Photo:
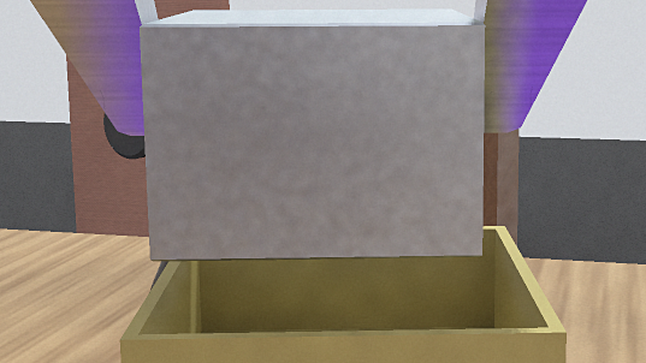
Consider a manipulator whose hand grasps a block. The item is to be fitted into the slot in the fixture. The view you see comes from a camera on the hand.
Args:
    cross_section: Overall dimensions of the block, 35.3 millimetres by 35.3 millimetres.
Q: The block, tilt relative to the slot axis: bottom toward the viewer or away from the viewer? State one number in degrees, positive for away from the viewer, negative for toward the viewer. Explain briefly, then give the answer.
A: If it were straight, the block would be seen about 76° from end-on
It's seen about 76° from end-on
Its top leans 76 - 76 = 0°
Answer: 0

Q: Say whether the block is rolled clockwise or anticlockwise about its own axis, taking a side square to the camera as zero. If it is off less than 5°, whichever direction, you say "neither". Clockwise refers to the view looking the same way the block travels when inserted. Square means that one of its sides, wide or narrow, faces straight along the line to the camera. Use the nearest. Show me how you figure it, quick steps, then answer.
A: Across its bottom, its midline runs from [177, 222] to [465, 219]
Square to the camera, that would run from [176, 224] to [464, 218]
So it's rolled about 2° clockwise
Answer: neither

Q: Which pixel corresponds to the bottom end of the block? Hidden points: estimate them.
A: [322, 221]

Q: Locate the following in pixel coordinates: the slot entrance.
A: [346, 272]

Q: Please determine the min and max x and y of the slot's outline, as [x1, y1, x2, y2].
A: [138, 228, 548, 334]

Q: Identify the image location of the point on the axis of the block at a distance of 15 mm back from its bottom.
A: [320, 99]

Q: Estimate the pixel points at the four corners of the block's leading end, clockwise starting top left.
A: [198, 192], [452, 189], [482, 257], [150, 262]

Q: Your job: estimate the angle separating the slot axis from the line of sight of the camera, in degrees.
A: 74

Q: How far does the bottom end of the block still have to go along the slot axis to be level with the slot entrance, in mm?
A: 6.4 mm

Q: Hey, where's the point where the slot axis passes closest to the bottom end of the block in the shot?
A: [345, 222]

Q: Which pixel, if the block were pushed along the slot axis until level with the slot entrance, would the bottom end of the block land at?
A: [322, 271]

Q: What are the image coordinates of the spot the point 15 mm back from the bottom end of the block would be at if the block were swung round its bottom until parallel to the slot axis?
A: [319, 99]
